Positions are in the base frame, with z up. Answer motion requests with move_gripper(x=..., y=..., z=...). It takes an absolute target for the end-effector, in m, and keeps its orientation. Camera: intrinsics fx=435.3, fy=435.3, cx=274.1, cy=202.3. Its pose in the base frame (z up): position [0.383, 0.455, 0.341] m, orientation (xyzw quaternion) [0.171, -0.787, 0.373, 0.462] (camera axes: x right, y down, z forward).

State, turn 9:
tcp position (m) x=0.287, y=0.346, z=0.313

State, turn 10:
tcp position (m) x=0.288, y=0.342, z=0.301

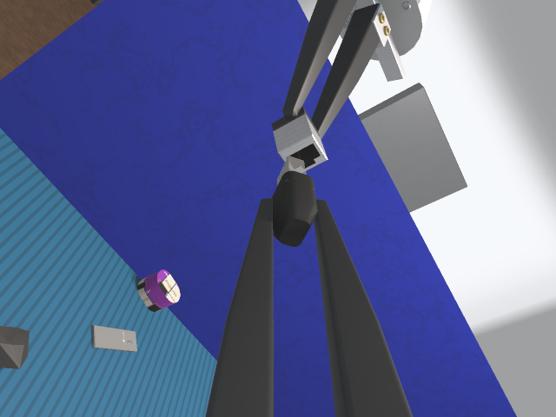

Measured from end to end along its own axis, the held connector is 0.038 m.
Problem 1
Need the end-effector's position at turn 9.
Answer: x=0.287, y=0.346, z=0.313
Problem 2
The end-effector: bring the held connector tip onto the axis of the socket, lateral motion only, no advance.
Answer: move_gripper(x=0.284, y=0.342, z=0.307)
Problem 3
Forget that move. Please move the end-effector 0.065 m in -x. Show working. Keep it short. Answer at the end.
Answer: Now at x=0.288, y=0.342, z=0.301
Move by x=-0.065, y=0.000, z=0.000
x: 0.288 - 0.065 = 0.223
y: 0.342 + 0.000 = 0.342
z: 0.301 + 0.000 = 0.301
Answer: move_gripper(x=0.223, y=0.342, z=0.301)
